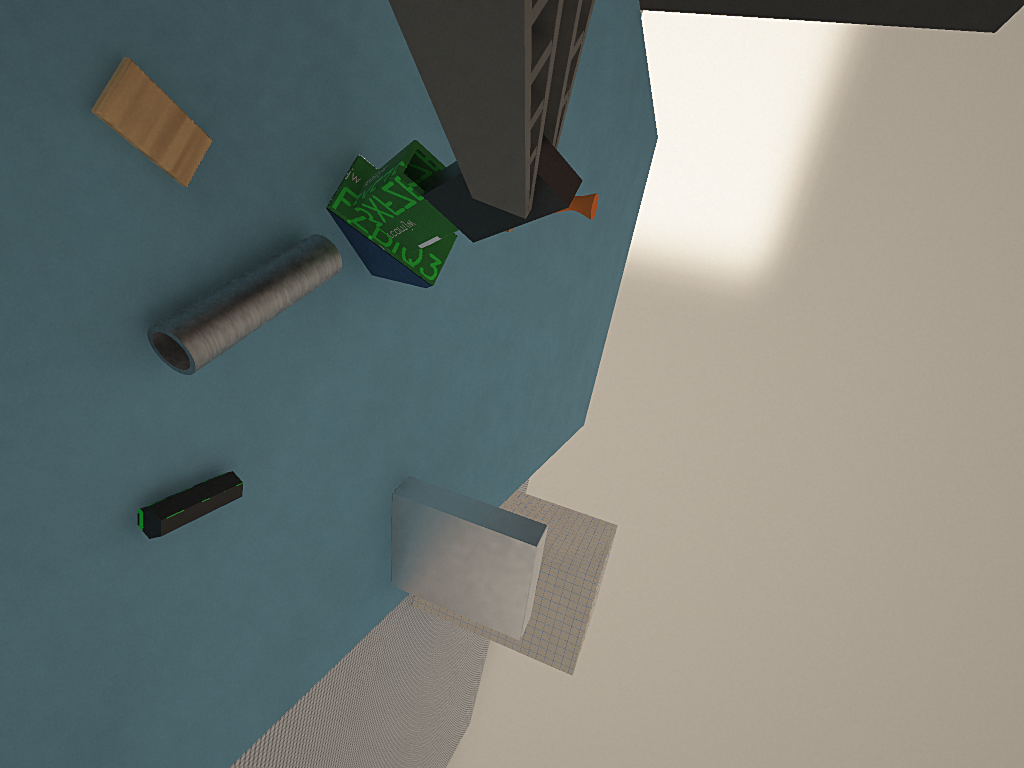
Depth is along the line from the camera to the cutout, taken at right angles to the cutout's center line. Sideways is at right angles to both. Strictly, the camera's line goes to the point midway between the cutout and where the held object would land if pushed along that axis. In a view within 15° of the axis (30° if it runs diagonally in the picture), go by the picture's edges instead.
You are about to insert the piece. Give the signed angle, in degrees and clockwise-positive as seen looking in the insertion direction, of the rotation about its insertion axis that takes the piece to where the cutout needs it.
-2.9°

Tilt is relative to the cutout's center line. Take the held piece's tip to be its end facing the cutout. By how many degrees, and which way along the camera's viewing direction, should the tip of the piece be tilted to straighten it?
3.8° toward the camera

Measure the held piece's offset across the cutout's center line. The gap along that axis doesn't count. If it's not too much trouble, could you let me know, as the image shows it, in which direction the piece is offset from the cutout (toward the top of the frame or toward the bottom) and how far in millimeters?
Toward the bottom of the frame, 9 mm

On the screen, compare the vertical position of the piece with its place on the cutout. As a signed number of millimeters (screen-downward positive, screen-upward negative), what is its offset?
+9 mm

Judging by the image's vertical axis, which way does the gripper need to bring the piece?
Up
